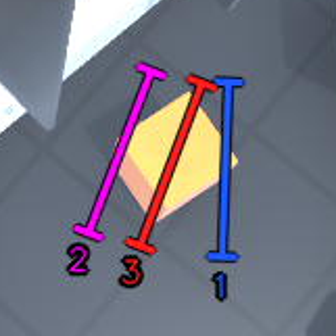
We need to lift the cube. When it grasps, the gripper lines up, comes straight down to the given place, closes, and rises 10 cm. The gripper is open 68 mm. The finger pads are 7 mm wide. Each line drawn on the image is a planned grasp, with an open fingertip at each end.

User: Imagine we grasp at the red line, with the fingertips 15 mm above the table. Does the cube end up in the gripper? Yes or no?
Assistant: Yes
